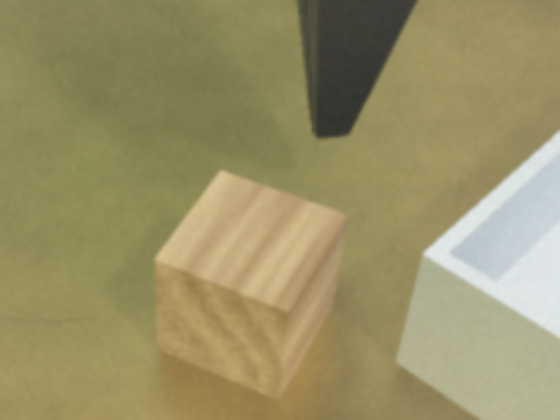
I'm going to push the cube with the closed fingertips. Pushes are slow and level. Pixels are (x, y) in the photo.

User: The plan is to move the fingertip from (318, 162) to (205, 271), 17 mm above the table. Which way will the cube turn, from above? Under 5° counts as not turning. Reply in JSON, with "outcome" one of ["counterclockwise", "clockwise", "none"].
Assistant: {"outcome": "counterclockwise"}
